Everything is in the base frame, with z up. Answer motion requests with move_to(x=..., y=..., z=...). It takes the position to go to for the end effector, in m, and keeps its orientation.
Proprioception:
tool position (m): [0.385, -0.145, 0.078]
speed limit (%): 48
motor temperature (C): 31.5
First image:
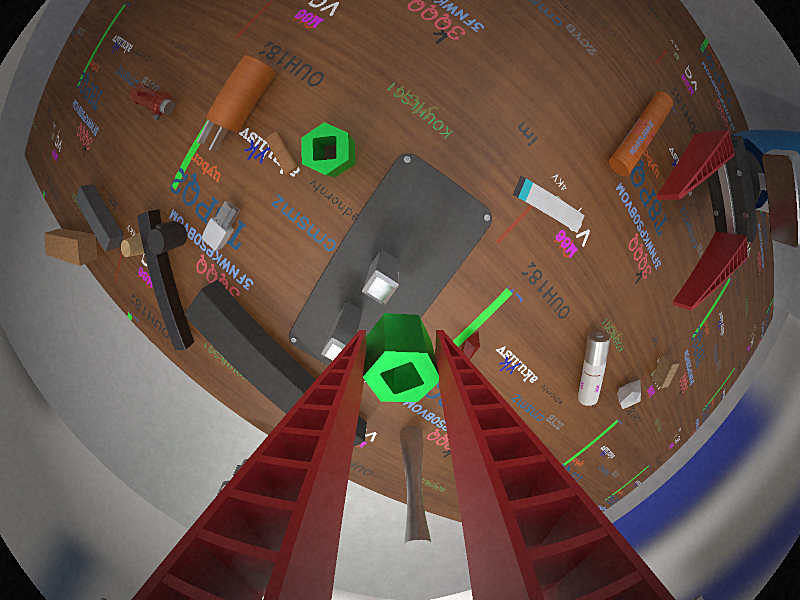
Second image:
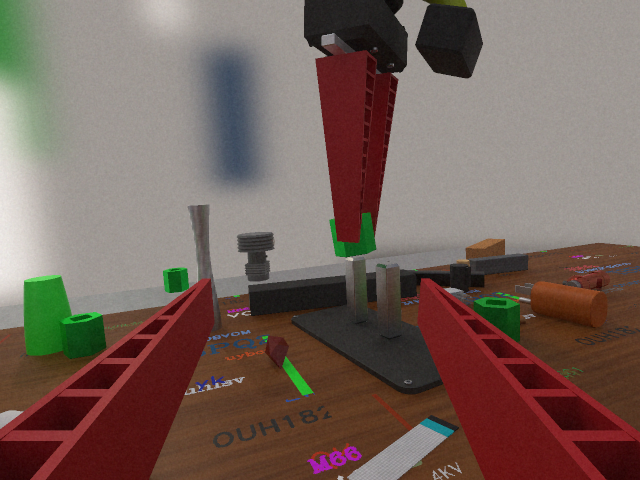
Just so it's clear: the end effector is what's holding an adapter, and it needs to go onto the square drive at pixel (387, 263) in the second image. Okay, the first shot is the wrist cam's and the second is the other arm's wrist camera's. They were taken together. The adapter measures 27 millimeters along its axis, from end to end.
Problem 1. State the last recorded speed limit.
48%
